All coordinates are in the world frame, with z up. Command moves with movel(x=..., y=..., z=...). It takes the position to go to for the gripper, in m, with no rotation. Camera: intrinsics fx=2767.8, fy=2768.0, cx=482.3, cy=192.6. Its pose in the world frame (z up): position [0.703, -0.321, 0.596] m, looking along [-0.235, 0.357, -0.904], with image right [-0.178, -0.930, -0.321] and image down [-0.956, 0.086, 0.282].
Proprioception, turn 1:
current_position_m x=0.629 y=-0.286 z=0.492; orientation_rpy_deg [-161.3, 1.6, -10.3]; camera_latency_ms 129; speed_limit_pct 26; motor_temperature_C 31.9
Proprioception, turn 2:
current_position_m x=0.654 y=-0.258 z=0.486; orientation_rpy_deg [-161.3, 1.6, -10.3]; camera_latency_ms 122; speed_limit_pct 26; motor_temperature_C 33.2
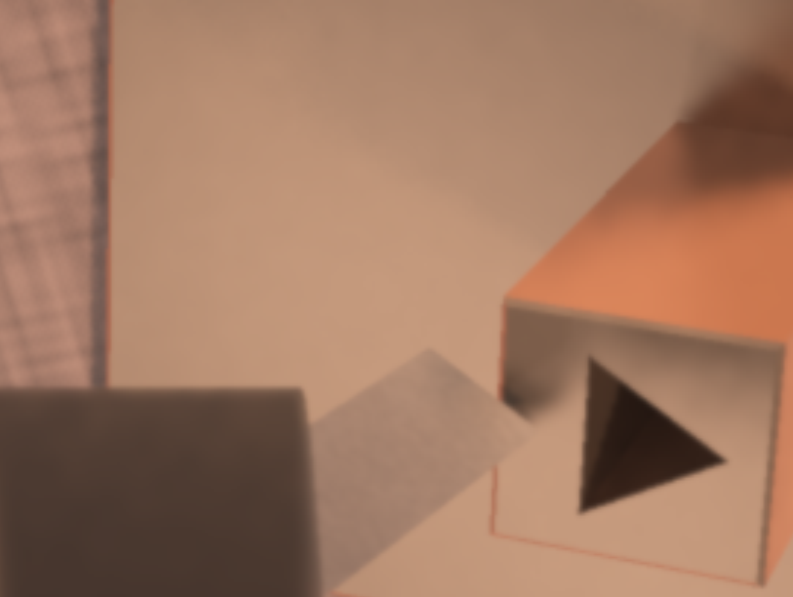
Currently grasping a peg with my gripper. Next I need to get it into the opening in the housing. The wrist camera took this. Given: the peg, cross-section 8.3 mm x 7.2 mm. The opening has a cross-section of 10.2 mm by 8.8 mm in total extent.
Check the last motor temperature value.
33.2 C
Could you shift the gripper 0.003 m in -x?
movel(x=0.651, y=-0.258, z=0.486)
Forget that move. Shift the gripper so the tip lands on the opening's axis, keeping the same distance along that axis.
movel(x=0.651, y=-0.267, z=0.486)
